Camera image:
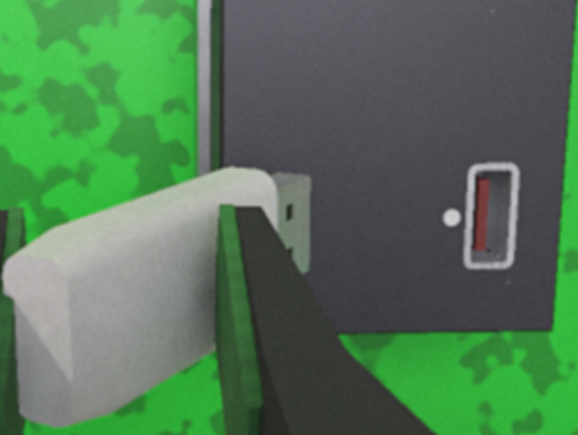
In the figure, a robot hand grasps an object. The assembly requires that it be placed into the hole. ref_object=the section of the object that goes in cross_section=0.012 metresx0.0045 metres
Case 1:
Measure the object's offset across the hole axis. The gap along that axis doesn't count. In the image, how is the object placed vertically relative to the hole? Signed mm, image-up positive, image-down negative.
+1.2 mm
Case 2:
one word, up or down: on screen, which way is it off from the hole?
up
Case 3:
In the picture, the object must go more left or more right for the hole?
More right
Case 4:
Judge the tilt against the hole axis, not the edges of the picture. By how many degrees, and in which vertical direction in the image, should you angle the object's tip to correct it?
4° down
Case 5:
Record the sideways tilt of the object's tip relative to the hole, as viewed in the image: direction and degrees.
Right, 35°
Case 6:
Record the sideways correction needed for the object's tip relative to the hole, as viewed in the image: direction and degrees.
Left, 35°
